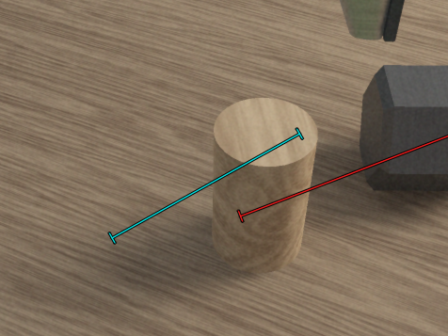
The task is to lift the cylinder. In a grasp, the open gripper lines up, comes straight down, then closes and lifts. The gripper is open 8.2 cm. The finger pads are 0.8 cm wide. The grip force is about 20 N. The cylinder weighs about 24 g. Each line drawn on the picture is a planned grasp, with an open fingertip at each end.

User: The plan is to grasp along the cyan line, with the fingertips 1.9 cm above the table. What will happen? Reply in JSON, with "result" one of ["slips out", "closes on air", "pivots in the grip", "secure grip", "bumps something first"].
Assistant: {"result": "slips out"}
